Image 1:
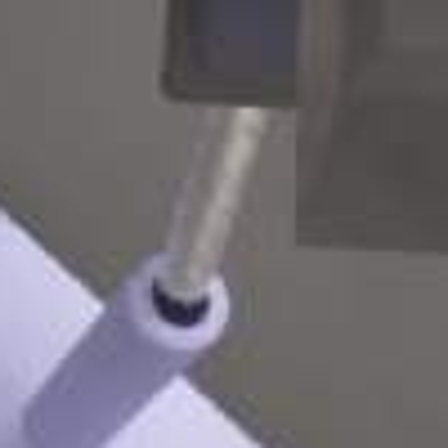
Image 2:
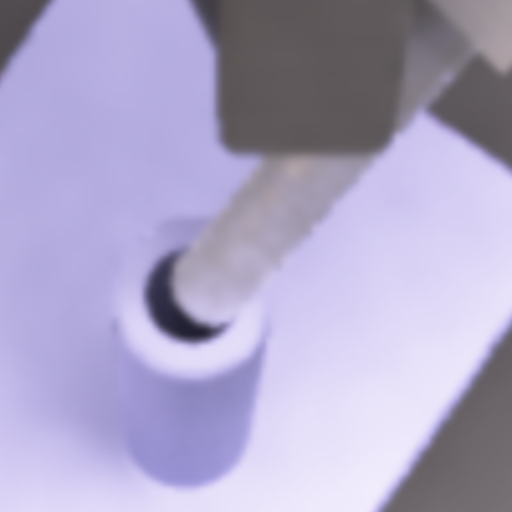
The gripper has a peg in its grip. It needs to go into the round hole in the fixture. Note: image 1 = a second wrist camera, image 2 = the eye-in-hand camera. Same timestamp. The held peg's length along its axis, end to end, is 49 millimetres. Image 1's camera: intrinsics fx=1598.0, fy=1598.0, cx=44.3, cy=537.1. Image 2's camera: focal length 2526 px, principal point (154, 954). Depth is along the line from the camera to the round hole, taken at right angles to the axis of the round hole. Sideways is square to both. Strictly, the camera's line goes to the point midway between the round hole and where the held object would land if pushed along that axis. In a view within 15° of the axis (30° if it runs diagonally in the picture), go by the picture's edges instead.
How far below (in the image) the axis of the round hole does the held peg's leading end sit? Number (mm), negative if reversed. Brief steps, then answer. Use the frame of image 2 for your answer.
Tip at (207, 289), round hole at (192, 295)
Gap along the axis ≈ 0.7 mm
Pushed straight in, it lands at (206, 293)
Its miss has a component of 2.3 px toward the top of the picture
Scale that way ≈ 18.25 px/mm
Offset = 2.3 / 18.25 = 0.1 mm
=> -0.1
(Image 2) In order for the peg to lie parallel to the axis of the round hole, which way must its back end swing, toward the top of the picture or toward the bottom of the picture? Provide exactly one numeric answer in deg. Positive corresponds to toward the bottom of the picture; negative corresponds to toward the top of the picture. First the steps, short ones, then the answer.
Tip at (207, 289)
30 mm back along its center line: (435, 21)
If it were straight, that would be at (219, 108)
The difference has a component of 101.6 px toward the top of the picture
At about 23.27 px/mm, that's 101.6 / 23.27 = 4.4 mm
Its back end leans asin(4.4 / 30) = 8° that way, so its tip points toward the bottom of the picture
=> 8
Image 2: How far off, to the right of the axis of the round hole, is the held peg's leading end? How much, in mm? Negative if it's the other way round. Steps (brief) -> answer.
Tip at (207, 289), round hole at (192, 295)
Gap along the axis ≈ 0.7 mm
Pushed straight in, it lands at (206, 293)
Its miss has a component of 14.0 px right
Scale that way ≈ 18.23 px/mm
Offset = 14.0 / 18.23 = 0.8 mm
=> 0.8
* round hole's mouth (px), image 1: (180, 298)
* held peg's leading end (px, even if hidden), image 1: (182, 286)
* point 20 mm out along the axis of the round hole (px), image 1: (279, 190)
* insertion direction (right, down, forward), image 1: [-0.28, 0.25, 0.93]
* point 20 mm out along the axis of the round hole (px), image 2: (198, 186)
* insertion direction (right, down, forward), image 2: [0.00, -0.01, 1.00]
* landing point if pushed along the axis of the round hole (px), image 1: (179, 290)
